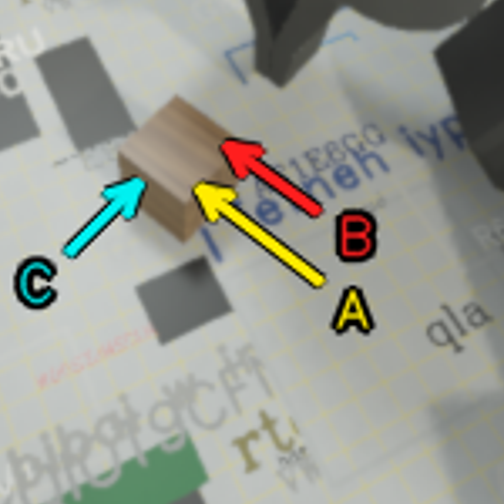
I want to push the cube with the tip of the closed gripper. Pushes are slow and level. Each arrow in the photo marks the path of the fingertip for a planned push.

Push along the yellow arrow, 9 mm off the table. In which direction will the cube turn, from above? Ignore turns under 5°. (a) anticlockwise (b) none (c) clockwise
b

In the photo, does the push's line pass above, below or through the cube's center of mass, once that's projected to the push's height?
Through it

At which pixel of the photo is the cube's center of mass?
(179, 168)

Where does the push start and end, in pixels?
From (318, 281) to (200, 189)
